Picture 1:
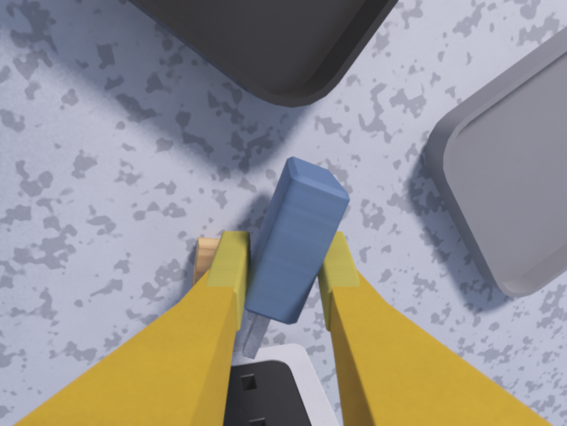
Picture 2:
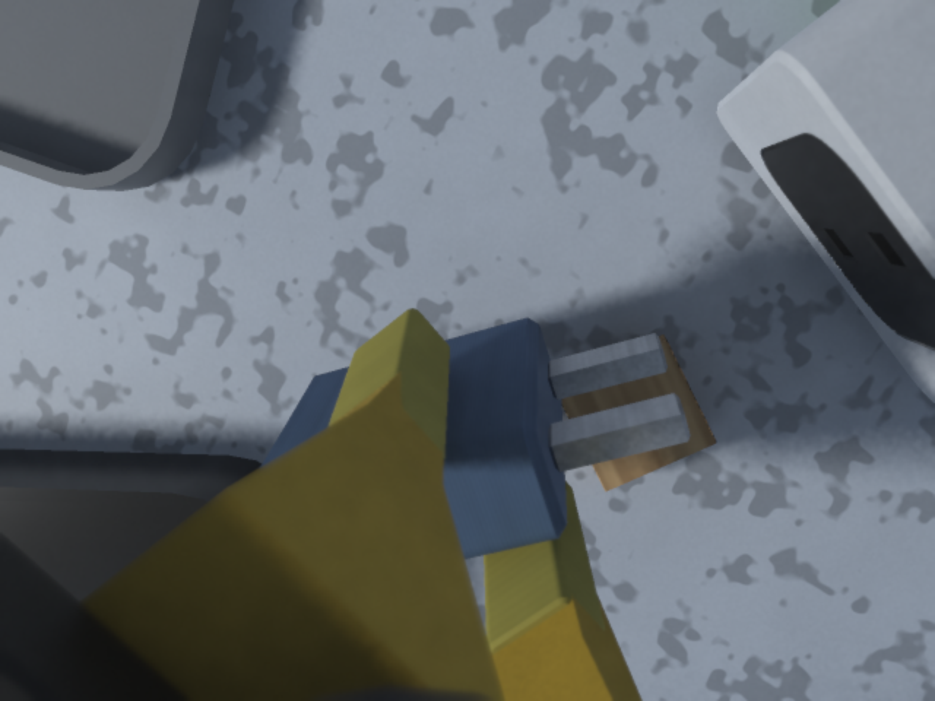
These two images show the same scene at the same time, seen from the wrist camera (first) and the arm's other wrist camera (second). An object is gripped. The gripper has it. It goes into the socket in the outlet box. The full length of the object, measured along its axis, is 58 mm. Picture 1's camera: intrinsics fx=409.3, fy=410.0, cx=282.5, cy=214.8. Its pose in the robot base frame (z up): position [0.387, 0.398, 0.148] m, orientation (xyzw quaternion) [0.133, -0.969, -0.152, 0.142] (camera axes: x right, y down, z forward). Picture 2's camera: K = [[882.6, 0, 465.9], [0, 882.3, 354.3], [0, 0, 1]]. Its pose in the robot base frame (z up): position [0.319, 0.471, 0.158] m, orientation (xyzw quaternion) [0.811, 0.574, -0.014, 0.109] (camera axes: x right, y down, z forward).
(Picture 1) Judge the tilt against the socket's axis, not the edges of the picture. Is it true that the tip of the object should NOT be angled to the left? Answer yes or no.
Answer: yes

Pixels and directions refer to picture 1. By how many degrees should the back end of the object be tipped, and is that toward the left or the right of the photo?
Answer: 21°, toward the left.

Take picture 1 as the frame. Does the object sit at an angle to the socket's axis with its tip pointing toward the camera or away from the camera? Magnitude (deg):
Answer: toward, 3°

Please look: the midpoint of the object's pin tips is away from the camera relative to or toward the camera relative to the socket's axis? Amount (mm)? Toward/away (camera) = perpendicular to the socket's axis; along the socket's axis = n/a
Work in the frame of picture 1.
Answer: 0 mm

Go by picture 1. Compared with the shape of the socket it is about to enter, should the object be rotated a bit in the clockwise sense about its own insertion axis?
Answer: No

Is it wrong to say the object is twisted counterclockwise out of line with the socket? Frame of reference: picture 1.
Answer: Yes

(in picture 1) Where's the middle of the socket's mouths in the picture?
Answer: (253, 403)

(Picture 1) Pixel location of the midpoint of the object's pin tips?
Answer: (250, 333)

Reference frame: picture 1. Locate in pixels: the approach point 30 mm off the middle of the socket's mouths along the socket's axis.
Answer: (251, 333)

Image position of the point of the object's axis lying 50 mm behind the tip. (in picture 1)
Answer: (306, 196)

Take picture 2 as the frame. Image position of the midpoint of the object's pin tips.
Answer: (673, 381)

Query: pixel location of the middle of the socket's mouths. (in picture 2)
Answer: (859, 247)

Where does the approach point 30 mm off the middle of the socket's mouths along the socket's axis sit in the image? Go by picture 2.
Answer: (672, 379)

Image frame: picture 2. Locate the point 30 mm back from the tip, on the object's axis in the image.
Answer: (470, 432)

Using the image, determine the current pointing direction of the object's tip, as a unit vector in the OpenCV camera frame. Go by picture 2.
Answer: [0.95, -0.26, -0.19]

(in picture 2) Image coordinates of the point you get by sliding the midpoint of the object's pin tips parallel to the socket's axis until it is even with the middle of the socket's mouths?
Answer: (860, 249)

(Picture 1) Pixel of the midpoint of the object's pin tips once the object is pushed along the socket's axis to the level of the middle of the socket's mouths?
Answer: (252, 403)

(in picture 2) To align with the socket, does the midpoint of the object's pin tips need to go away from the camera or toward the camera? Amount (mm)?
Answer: 0 mm
